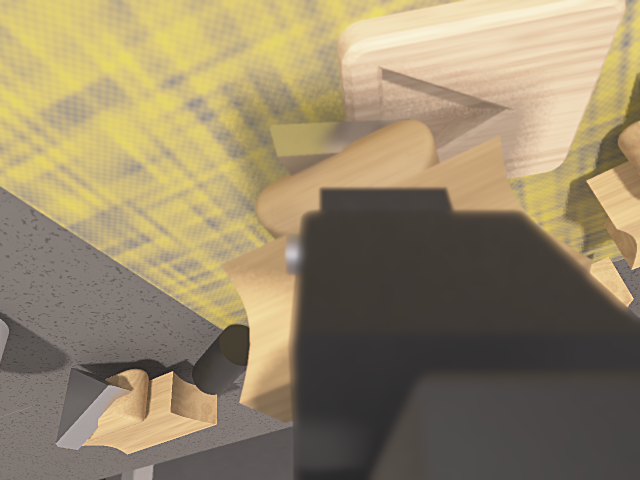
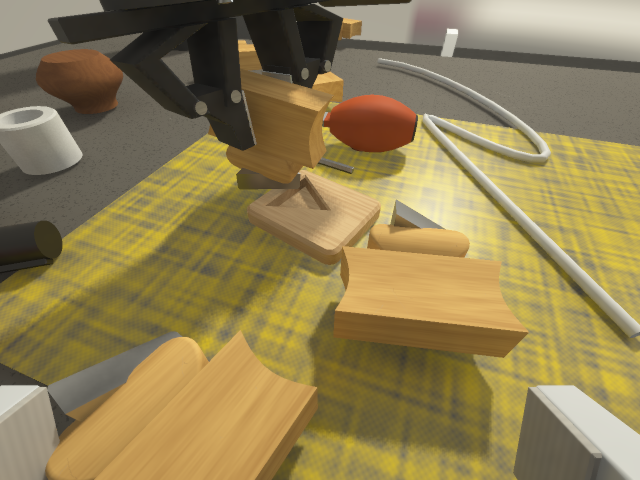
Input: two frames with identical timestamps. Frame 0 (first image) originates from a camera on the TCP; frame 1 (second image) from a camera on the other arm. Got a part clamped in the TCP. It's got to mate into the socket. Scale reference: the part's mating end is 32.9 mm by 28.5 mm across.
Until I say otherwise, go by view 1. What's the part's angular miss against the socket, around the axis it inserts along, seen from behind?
15 degrees counterclockwise
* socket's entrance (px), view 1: [425, 127]
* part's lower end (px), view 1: [336, 153]
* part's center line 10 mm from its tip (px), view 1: [348, 183]
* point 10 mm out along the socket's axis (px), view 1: [436, 156]
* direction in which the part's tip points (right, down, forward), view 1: [-0.24, -0.77, 0.59]
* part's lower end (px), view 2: [268, 178]
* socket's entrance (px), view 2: [299, 195]
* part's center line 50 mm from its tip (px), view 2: [265, 87]
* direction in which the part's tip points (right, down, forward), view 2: [-0.11, 0.65, 0.75]
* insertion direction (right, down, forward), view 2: [-0.01, 0.71, 0.71]
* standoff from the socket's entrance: 2.7 mm
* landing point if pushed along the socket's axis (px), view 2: [269, 182]
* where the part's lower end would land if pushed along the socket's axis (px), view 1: [335, 145]

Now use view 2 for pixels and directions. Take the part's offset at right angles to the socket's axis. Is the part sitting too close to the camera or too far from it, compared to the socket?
Too far

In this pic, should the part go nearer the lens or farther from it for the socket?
Nearer
